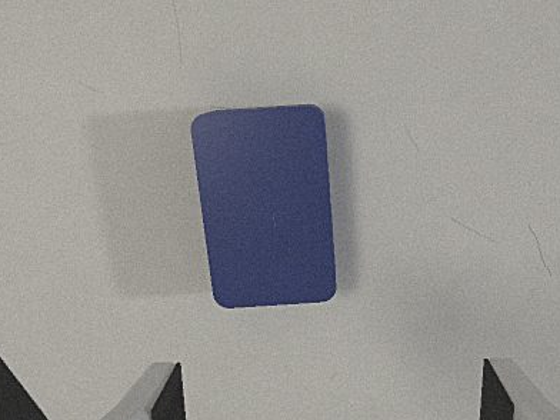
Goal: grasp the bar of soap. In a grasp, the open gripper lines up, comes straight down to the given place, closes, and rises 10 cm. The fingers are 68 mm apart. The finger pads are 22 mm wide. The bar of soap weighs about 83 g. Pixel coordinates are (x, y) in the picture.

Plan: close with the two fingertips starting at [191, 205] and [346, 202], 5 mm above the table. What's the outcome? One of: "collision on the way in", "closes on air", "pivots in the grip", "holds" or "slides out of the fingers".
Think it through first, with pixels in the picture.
Way in: clear.
The fingers overlap it by 19 mm from their tips.
Width at the pads: 53 mm
Once gripped, the pads press on it head-on.
Weight: about 83 g
Center of mass: [269, 206], 0 mm horizontally from the middle of where it's gripped
The pads can hold that.
Answer: holds
